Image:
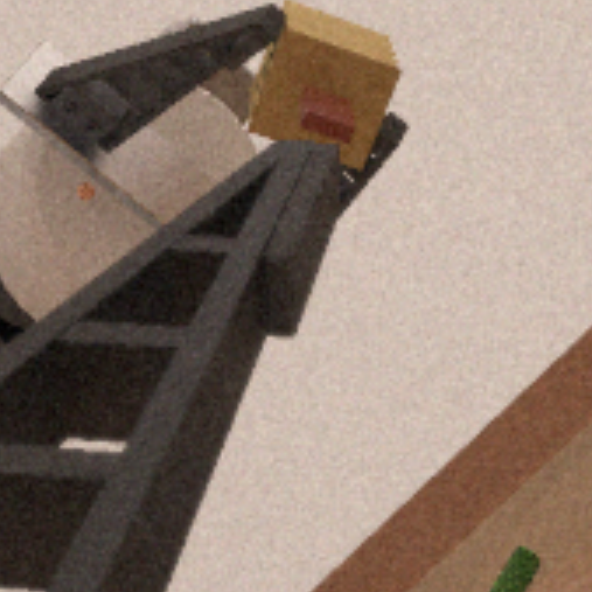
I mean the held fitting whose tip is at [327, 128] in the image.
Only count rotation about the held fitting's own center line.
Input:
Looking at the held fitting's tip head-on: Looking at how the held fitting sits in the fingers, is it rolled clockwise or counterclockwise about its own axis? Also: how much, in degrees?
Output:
23° counterclockwise

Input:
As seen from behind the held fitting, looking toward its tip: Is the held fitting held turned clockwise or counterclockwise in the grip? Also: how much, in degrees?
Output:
23° clockwise

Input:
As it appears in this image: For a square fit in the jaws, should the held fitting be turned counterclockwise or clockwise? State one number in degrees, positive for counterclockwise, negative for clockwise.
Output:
-23

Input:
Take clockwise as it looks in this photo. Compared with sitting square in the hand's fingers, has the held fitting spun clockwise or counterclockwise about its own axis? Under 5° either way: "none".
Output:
Counterclockwise
